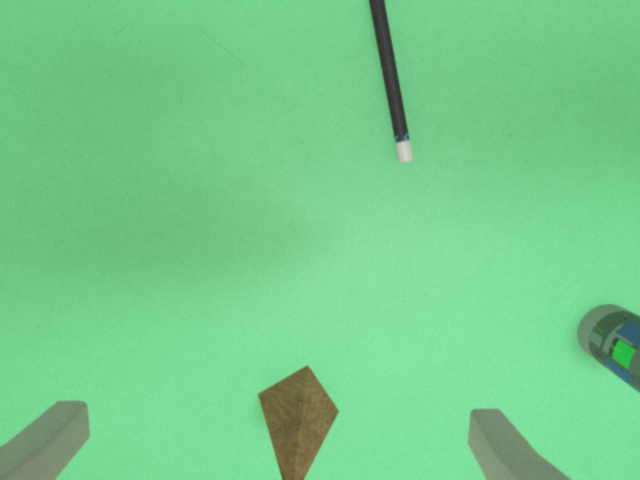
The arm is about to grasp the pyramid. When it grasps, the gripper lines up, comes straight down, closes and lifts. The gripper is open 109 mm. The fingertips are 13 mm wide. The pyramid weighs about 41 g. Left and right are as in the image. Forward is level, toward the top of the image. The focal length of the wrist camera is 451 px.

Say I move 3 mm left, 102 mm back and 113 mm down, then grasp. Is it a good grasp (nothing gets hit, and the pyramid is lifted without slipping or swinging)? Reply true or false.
false

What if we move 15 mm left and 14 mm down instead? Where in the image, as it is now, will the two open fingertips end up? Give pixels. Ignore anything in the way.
(65, 394) and (408, 401)

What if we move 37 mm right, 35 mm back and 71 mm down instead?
(255, 399) and (493, 403)

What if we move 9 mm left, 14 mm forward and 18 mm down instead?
(83, 347) and (424, 354)

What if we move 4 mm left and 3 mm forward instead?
(74, 412) and (455, 419)
